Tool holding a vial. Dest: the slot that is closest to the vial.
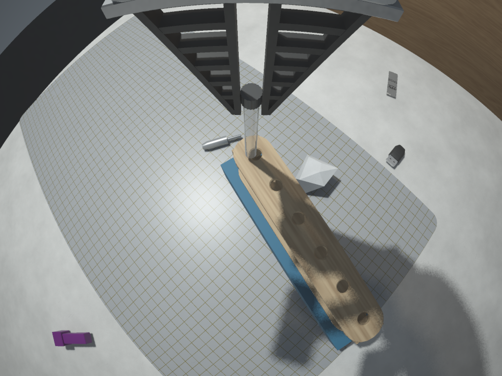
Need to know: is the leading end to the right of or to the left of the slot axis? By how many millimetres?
4.3 mm left
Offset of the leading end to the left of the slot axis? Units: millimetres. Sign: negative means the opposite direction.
4.3
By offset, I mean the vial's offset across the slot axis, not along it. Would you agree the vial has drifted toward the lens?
Yes
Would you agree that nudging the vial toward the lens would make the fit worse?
Yes
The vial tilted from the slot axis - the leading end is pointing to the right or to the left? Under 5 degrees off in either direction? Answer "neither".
neither
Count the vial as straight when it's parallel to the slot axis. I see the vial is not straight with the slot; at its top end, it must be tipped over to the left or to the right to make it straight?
It must be tipped to the left.
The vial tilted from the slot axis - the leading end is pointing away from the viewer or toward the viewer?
Away
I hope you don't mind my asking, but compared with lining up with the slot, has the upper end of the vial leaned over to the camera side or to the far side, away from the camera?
Camera side
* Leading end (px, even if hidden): (250, 153)
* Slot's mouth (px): (255, 153)
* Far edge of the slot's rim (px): (255, 148)
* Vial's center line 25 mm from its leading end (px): (250, 141)
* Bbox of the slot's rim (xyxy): [249, 148, 262, 159]
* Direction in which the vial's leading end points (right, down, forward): [-0.02, 0.24, 0.97]
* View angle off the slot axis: 26 degrees
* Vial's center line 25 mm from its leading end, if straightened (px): (248, 139)
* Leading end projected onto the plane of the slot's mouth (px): (251, 156)
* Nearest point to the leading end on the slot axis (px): (255, 151)
